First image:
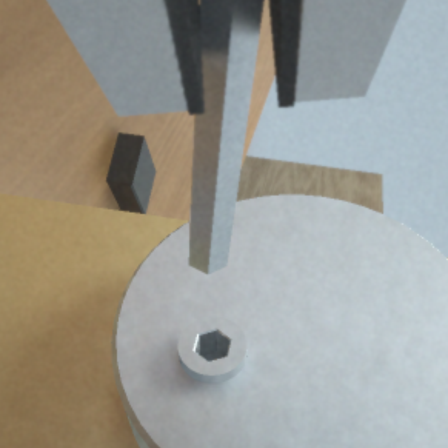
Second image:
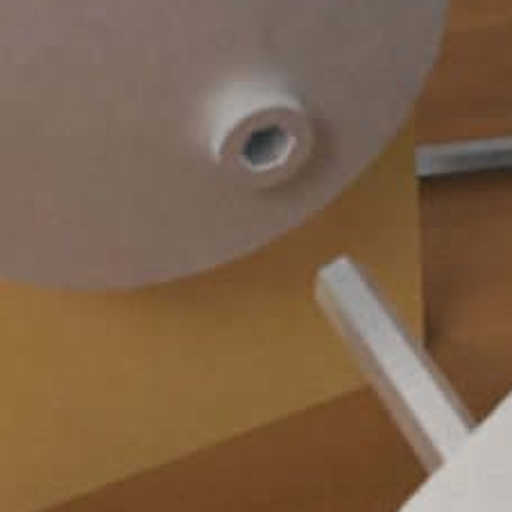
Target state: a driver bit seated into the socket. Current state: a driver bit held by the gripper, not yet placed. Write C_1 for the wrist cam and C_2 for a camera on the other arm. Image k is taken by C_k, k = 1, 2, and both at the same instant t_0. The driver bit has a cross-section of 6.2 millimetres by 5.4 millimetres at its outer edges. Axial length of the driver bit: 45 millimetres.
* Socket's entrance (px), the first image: (212, 345)
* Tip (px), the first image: (207, 258)
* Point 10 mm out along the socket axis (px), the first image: (210, 312)
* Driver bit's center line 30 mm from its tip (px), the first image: (224, 75)
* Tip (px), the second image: (338, 278)
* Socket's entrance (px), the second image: (266, 147)
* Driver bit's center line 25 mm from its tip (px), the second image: (441, 430)
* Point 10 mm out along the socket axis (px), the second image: (295, 199)
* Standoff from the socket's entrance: 23.7 mm
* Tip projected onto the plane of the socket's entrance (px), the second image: (266, 147)
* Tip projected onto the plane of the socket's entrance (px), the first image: (212, 345)

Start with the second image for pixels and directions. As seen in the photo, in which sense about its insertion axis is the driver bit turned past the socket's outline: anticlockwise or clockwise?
anticlockwise

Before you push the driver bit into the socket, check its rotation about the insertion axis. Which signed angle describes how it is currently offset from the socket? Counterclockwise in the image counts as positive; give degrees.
+13°

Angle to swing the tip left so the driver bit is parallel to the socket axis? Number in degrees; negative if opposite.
-4

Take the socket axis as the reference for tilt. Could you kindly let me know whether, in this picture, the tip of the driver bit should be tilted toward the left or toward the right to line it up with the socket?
The tip should be tilted toward the right.

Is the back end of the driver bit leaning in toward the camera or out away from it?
toward

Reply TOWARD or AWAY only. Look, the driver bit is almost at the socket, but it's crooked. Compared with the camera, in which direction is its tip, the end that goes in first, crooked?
AWAY
